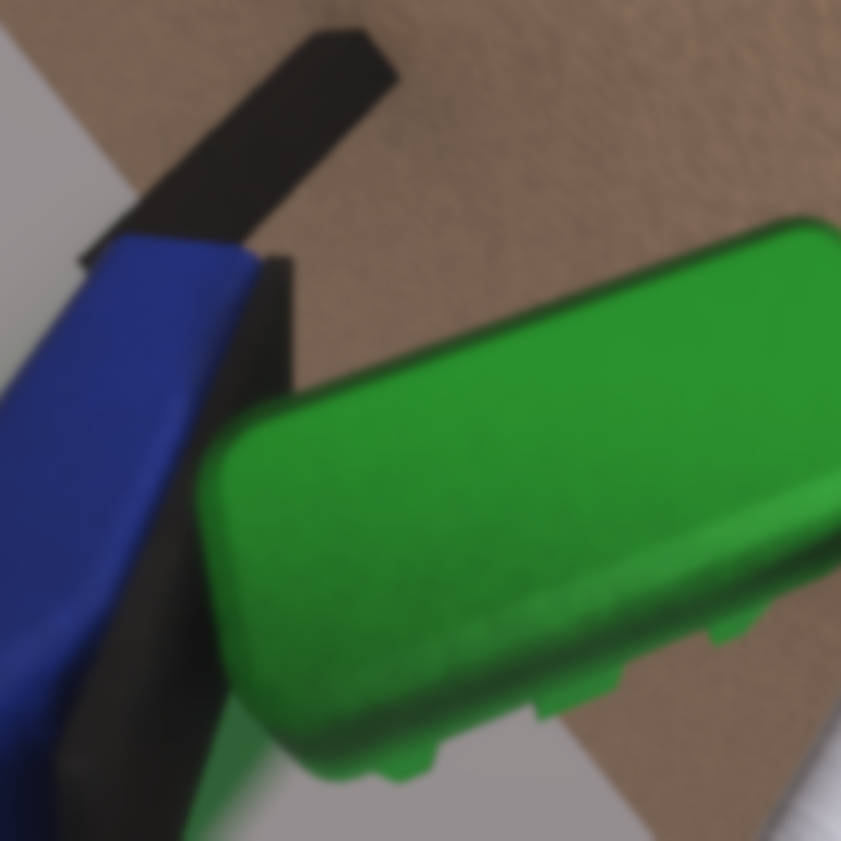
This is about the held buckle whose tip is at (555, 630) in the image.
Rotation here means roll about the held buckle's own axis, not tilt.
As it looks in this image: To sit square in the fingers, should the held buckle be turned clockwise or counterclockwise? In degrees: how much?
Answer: 25 degrees clockwise
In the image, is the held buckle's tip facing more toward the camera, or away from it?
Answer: away
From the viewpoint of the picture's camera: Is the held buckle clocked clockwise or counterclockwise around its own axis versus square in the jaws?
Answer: counterclockwise
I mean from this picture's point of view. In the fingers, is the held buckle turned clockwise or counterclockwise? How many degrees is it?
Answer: 25 degrees counterclockwise
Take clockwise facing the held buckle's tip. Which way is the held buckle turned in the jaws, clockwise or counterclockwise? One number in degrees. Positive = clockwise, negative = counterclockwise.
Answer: +25
